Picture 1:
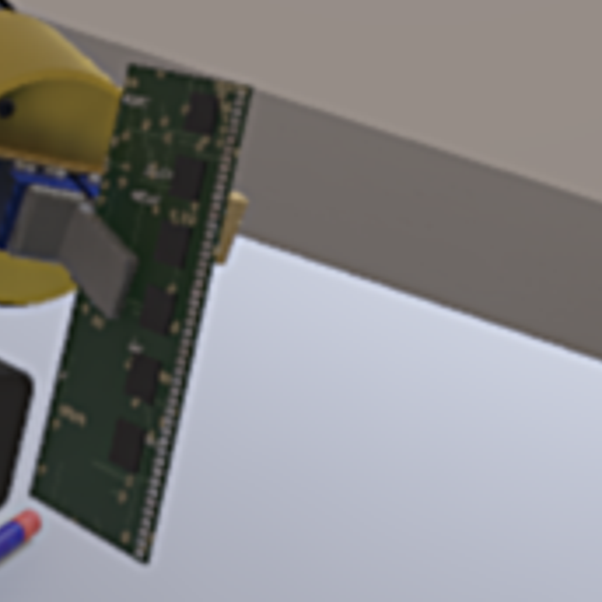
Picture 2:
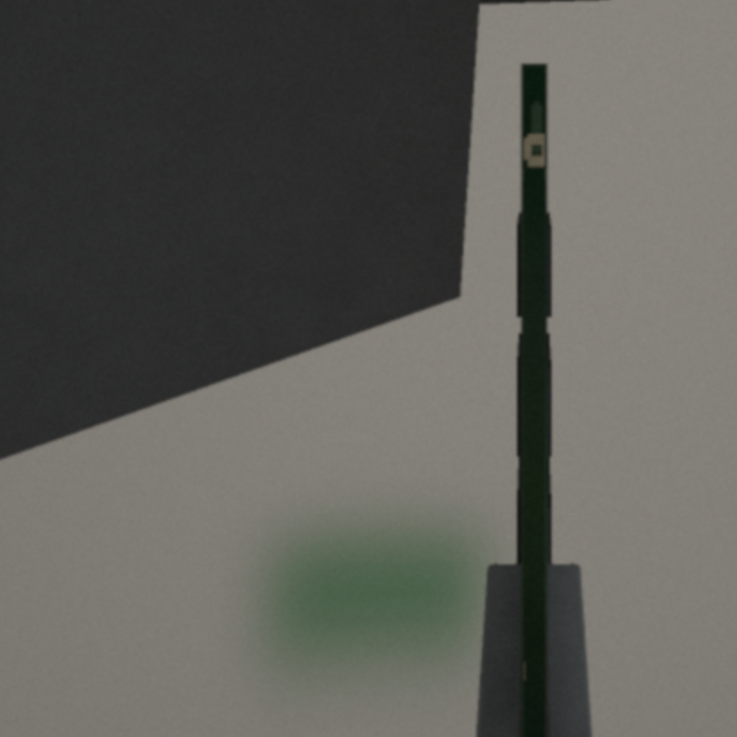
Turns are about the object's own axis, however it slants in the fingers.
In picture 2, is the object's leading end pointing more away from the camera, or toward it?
Away
